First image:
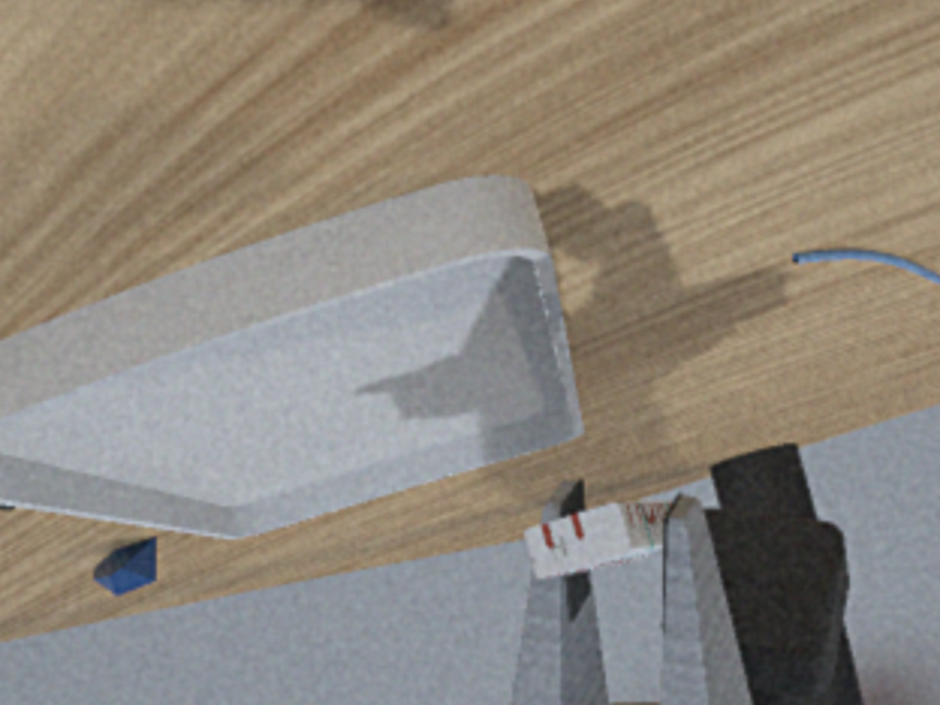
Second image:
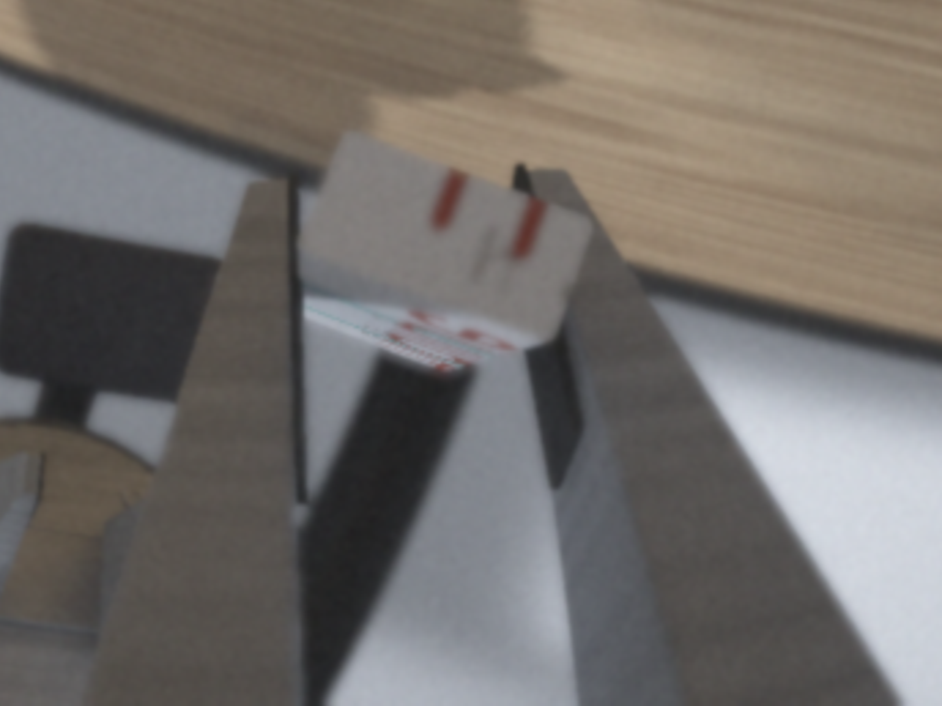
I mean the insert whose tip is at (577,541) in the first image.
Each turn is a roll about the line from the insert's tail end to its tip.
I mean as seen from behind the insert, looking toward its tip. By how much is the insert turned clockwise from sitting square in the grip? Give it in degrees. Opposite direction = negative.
23.9
